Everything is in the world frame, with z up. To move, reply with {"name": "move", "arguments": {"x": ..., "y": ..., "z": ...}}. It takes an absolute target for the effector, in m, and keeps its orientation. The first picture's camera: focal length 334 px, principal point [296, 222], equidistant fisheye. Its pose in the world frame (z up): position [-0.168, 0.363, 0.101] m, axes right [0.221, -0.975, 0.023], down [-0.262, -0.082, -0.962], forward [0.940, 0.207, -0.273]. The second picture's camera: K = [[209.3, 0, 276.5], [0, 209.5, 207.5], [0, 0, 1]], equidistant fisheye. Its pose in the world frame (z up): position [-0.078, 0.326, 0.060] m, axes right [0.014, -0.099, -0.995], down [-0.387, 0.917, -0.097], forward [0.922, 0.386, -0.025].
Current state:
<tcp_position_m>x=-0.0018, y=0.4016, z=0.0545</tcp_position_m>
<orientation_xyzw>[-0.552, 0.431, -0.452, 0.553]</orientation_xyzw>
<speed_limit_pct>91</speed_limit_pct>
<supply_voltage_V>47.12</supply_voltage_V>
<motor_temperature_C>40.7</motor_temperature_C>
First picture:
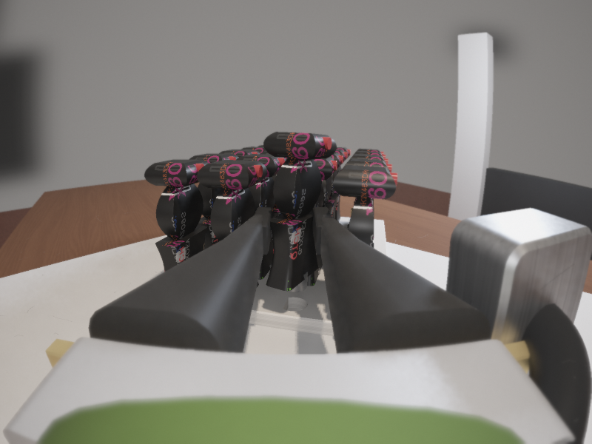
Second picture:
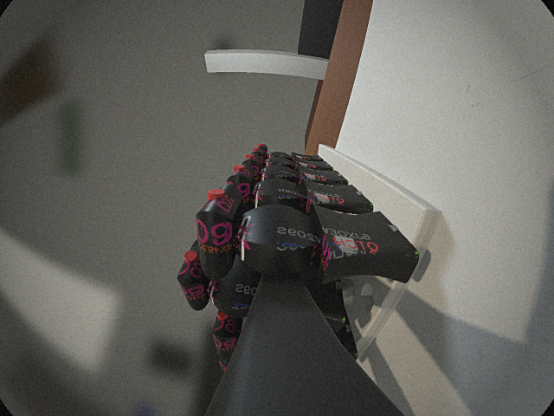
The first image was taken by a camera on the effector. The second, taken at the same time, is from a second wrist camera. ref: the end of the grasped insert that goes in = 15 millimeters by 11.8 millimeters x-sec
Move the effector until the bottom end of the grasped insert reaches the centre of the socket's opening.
{"name": "move", "arguments": {"x": -0.0069, "y": 0.4002, "z": 0.0464}}
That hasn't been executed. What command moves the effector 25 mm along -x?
{"name": "move", "arguments": {"x": -0.0268, "y": 0.4016, "z": 0.0545}}
